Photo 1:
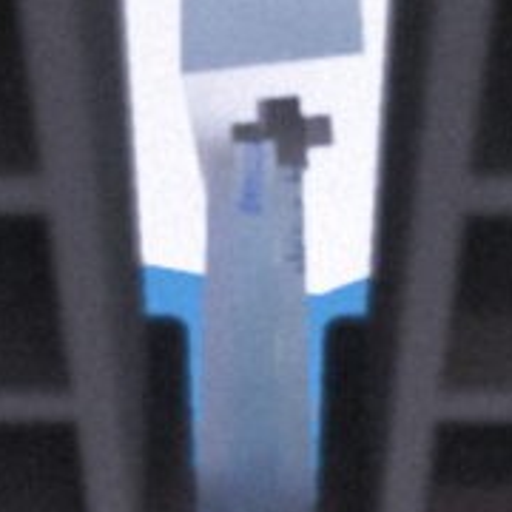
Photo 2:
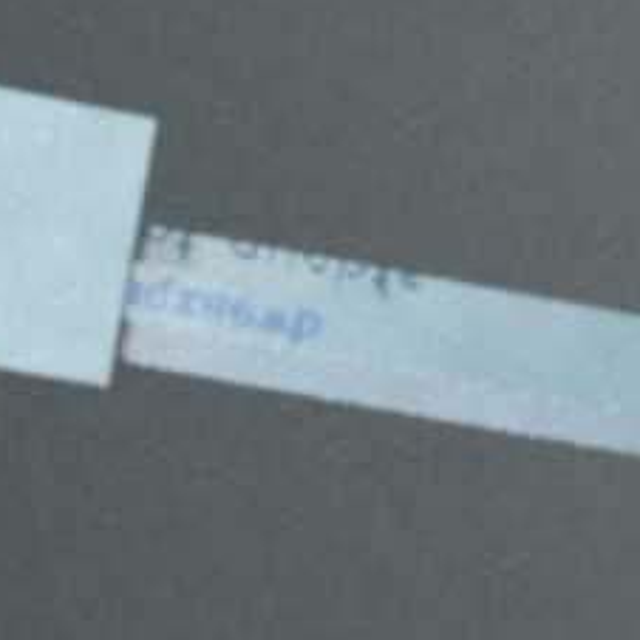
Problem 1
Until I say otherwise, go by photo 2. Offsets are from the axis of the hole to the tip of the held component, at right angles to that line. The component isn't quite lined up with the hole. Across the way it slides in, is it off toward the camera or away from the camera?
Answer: away
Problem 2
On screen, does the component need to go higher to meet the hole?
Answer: Yes
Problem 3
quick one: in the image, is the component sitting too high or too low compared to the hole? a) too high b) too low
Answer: b
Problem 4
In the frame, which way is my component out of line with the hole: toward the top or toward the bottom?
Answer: bottom
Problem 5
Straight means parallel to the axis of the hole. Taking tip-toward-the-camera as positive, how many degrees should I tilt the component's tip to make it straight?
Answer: 14 degrees
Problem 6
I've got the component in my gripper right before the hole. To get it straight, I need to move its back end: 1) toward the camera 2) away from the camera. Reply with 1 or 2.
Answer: 2
